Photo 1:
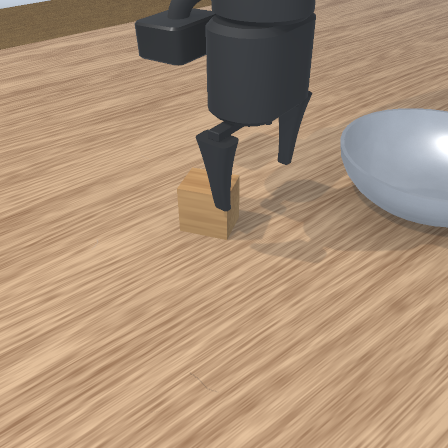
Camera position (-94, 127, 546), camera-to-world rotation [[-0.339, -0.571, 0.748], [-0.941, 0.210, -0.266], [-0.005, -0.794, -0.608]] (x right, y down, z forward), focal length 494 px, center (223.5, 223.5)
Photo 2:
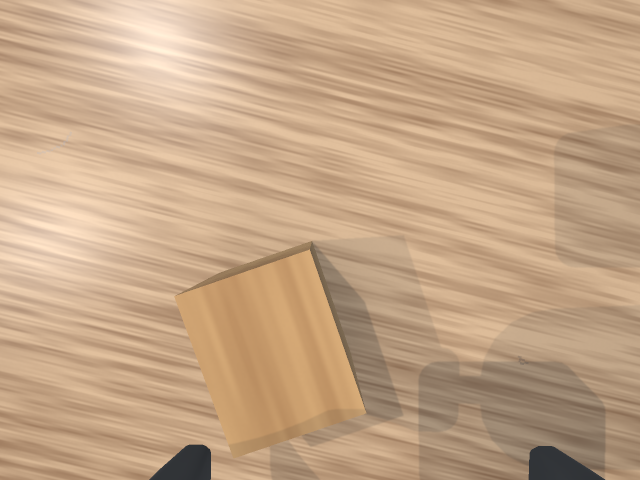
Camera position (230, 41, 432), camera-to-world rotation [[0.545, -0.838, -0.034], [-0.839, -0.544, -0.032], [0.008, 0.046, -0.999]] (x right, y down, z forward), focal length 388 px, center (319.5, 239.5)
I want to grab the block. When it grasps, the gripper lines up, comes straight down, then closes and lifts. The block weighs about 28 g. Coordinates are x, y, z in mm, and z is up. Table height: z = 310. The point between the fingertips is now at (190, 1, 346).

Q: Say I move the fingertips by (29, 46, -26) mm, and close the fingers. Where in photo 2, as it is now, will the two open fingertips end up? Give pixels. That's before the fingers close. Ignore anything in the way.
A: (153, 243) and (406, 246)

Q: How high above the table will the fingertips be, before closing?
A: 10 mm

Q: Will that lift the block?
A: No.

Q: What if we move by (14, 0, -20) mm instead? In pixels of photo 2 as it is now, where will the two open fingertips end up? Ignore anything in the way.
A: (257, 378) and (517, 380)

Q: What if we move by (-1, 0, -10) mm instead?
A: (220, 441) and (506, 442)

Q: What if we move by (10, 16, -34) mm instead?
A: (214, 345) and (446, 346)
